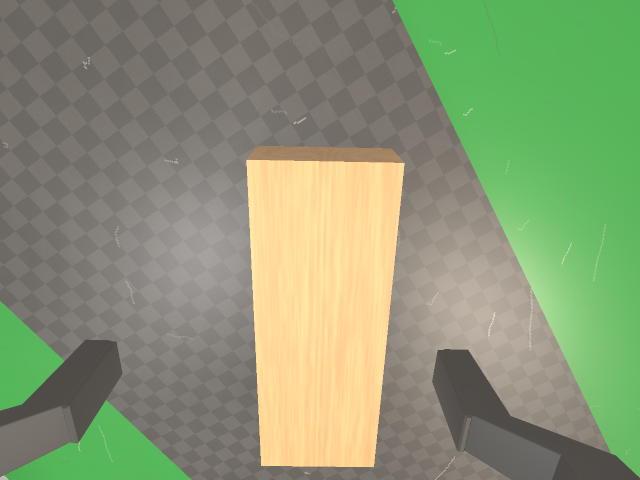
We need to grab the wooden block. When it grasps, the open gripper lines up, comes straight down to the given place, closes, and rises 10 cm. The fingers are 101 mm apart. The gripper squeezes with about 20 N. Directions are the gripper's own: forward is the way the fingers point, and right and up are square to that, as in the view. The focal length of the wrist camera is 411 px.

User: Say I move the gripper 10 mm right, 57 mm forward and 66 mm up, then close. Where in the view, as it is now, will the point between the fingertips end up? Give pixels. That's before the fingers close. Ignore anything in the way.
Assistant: (317, 126)

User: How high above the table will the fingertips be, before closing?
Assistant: 10 mm

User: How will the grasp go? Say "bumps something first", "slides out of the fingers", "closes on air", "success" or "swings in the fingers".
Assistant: closes on air
